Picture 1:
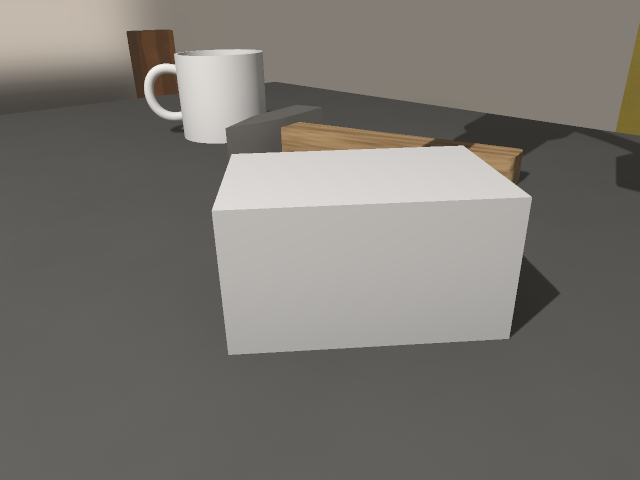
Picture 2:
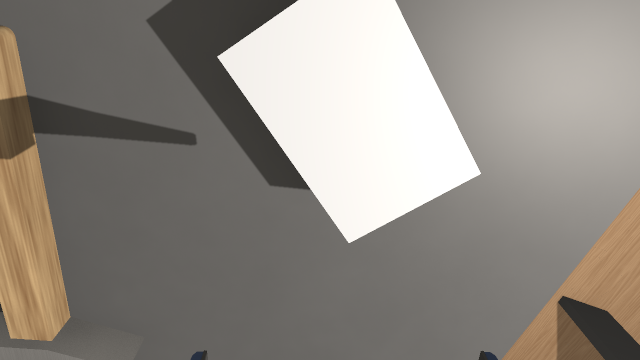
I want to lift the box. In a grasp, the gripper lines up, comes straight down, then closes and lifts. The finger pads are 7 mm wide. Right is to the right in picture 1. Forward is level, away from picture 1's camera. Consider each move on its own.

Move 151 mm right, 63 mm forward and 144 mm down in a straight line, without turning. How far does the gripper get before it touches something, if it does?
About 137 mm

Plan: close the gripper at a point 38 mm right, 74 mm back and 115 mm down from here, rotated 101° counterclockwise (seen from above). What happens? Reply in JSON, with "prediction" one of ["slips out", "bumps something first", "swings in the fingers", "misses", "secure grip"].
{"prediction": "bumps something first"}

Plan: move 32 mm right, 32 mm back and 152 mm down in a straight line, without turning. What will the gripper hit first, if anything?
The box
